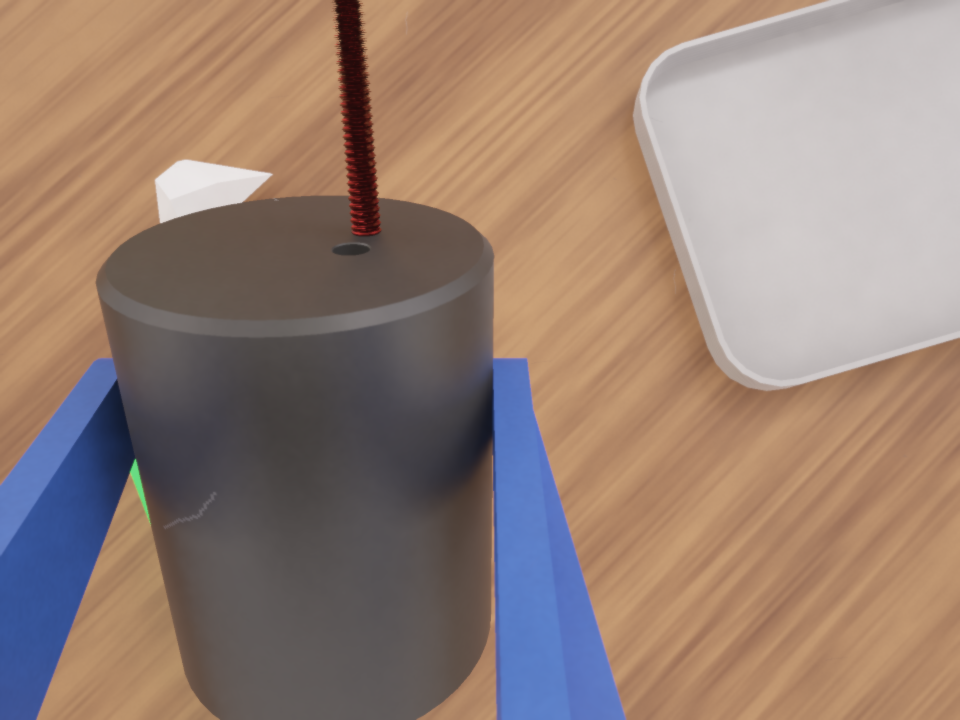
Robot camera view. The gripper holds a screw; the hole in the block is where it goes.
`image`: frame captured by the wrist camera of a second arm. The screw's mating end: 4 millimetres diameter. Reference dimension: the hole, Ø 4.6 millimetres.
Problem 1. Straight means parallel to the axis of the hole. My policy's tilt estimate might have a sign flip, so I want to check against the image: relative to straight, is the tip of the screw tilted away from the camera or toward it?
The tip is tilted toward the camera.

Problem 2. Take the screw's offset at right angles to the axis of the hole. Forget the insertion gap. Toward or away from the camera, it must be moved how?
Toward the camera

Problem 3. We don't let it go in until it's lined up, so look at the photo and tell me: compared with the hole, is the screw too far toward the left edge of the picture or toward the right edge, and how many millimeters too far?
Toward the right edge, 2 mm
